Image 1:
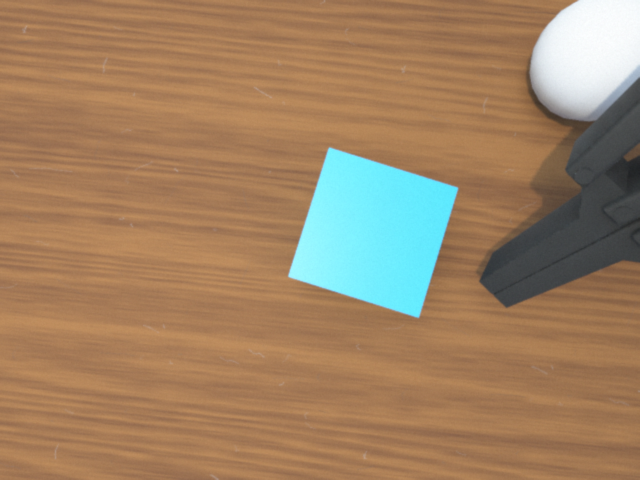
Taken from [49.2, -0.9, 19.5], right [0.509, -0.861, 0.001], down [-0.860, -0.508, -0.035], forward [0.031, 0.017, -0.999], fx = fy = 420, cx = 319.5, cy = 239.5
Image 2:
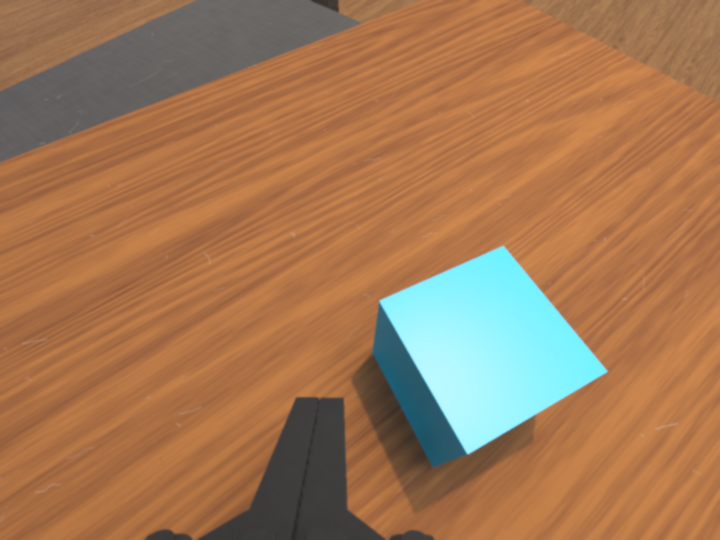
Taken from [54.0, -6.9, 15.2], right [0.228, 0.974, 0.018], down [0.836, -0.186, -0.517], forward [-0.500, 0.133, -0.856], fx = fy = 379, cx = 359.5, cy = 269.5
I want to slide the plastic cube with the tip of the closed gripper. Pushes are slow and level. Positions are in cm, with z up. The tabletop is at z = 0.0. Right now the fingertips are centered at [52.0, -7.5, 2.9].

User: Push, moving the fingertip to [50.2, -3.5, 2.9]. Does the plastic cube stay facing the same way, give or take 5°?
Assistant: No

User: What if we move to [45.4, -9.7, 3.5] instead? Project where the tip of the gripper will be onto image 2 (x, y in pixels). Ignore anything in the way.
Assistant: [226, 254]

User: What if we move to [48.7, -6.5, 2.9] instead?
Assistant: [331, 323]
